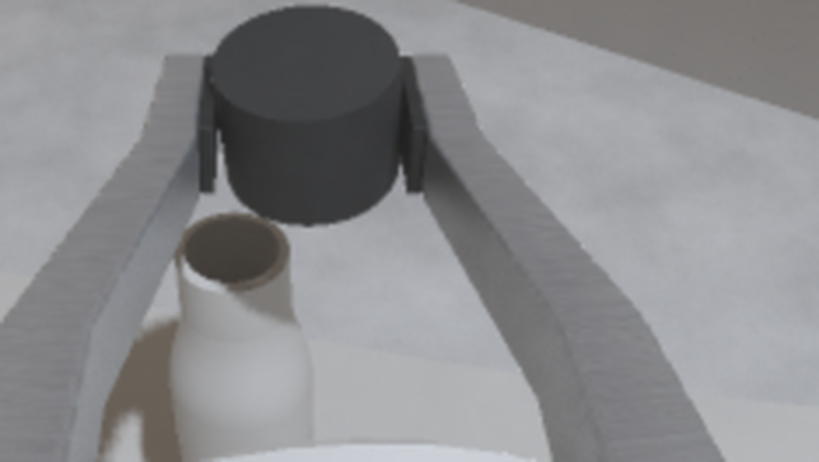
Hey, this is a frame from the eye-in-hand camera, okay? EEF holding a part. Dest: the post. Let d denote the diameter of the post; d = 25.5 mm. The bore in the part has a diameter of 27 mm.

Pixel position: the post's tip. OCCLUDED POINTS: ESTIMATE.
(231, 249)

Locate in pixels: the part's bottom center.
(312, 164)

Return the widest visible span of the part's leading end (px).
174 px

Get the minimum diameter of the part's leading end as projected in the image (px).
119 px

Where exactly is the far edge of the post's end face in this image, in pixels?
(231, 212)

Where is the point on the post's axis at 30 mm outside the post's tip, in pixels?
(224, 140)

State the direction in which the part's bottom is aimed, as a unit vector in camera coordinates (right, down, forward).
[0.07, 0.83, 0.56]

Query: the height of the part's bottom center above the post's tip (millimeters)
36.9 mm

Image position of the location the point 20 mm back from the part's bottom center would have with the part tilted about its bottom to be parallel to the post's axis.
(312, 74)

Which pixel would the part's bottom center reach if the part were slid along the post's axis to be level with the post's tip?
(313, 303)

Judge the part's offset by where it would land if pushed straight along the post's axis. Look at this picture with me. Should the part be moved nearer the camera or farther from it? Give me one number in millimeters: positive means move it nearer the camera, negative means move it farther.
-17.2 mm

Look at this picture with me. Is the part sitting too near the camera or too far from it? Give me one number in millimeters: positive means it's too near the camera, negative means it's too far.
+17.2 mm

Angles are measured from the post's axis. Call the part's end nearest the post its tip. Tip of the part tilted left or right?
Right

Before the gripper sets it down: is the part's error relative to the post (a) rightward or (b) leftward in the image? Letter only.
a

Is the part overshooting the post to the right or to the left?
right

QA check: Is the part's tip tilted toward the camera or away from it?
The tip is tilted 4° away from the camera.

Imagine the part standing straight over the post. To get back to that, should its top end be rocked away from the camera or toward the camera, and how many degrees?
Away from the camera, 4 degrees.
